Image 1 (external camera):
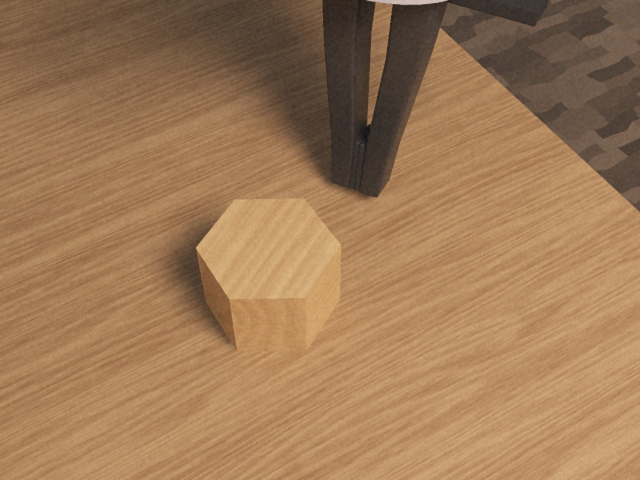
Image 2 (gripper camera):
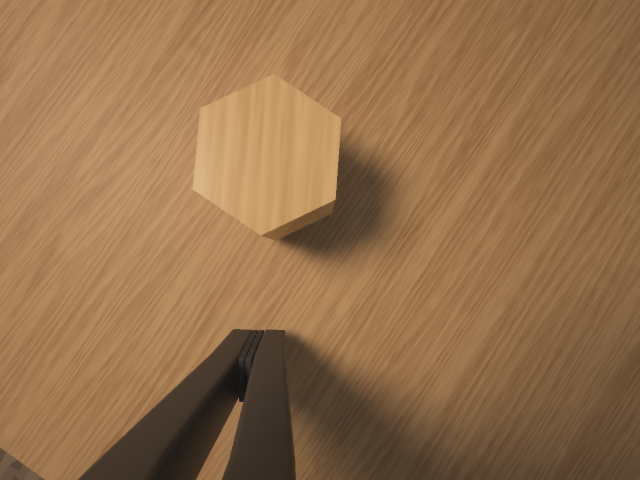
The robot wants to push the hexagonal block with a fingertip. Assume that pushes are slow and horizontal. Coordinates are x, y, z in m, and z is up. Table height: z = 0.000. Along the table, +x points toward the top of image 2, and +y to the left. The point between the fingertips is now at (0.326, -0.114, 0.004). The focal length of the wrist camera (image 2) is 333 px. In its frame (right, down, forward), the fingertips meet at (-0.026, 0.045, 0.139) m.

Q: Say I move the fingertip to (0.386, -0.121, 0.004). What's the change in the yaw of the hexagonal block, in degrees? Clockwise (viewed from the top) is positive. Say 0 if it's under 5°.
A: 0

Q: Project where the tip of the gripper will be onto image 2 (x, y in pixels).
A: (275, 206)

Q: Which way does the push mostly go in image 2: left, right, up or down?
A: up

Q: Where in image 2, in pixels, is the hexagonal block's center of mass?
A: (274, 168)

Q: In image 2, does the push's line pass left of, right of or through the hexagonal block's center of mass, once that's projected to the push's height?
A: Through it

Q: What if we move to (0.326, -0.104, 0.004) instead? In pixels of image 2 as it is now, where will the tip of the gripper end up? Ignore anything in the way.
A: (233, 347)

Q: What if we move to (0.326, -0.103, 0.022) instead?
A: (218, 360)

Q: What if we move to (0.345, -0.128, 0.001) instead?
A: (291, 302)

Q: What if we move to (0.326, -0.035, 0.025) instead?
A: (25, 363)
